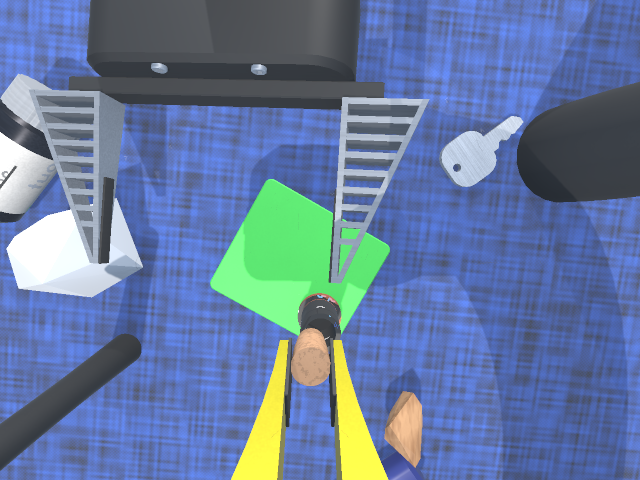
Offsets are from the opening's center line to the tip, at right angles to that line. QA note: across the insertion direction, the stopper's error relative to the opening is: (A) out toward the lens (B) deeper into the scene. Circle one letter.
A

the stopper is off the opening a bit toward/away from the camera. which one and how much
toward, 1 mm

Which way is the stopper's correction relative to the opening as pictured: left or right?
Right
